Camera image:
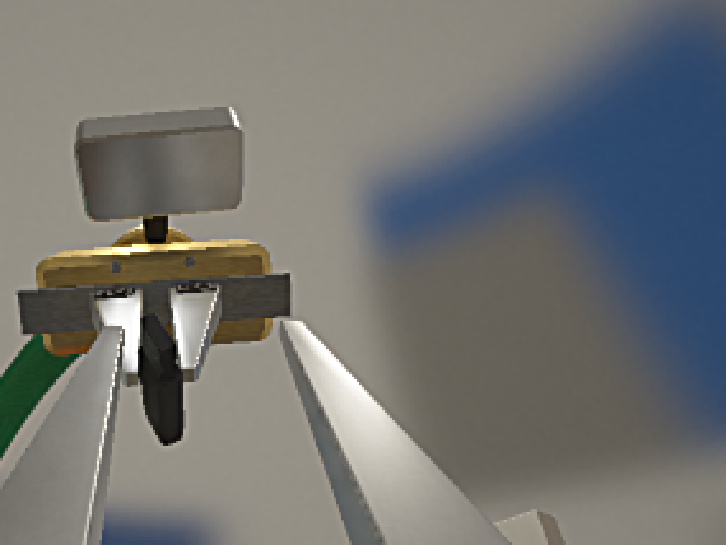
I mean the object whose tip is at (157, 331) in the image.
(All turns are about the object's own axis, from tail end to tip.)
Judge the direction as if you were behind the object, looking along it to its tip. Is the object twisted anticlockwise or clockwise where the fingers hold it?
Clockwise

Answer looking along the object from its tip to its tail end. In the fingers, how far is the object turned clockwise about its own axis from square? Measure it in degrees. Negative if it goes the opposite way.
-23

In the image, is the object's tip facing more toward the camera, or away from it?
Toward
